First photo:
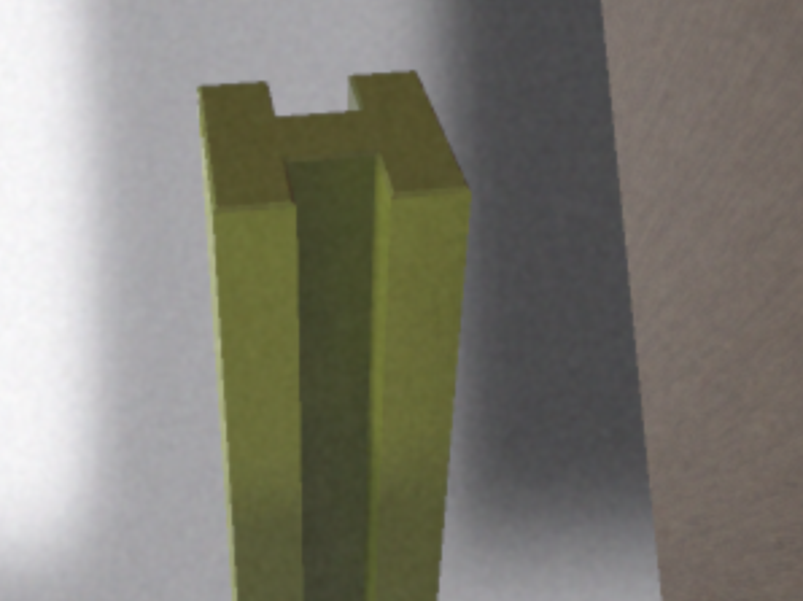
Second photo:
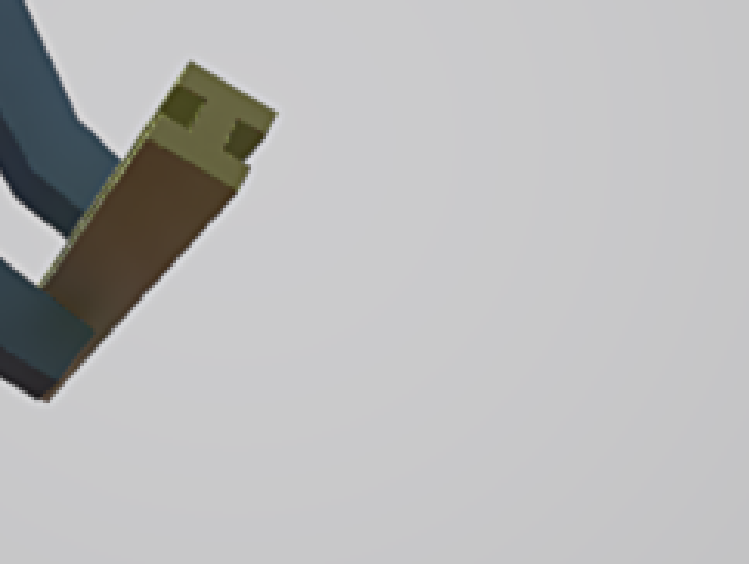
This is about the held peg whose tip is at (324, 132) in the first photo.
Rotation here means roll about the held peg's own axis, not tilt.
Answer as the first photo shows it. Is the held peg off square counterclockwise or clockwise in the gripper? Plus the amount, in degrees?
counterclockwise, 8°

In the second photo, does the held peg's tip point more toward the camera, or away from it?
toward
